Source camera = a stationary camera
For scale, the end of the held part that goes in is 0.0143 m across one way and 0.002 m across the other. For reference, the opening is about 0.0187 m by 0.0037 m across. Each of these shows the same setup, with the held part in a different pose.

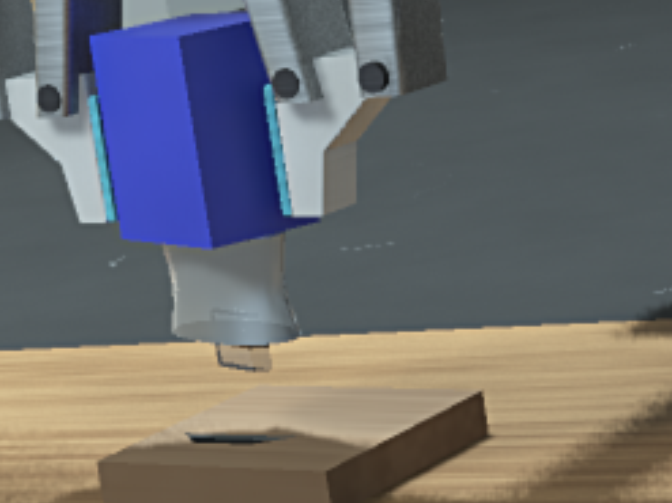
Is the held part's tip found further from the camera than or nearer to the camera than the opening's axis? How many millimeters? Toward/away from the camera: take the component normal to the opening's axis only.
Nearer, 2.7 mm
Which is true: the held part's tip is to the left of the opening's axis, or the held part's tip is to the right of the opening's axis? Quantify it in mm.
Right, 3.4 mm
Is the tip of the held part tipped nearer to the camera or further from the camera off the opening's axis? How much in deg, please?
Nearer, 1.1°

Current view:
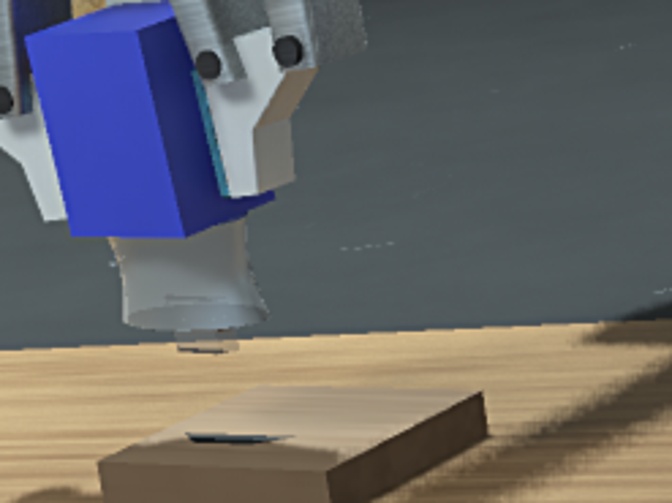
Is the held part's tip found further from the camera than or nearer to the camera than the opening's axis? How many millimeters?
Nearer, 0.2 mm
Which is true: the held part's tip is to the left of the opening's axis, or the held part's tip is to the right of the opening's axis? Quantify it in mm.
Left, 1.9 mm
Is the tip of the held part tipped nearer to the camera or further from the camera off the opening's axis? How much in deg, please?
Further, 2.0°

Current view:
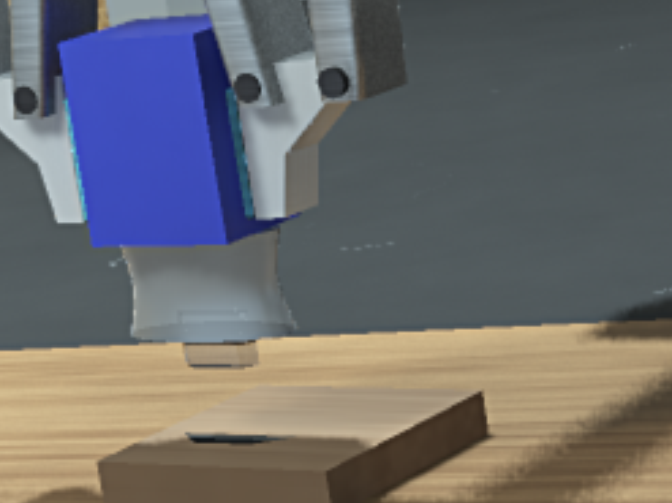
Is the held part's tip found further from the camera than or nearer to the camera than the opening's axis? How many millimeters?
0.0 mm
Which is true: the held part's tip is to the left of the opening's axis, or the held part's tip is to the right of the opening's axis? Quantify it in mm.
0.0 mm
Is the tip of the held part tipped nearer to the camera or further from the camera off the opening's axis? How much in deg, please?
0.0°
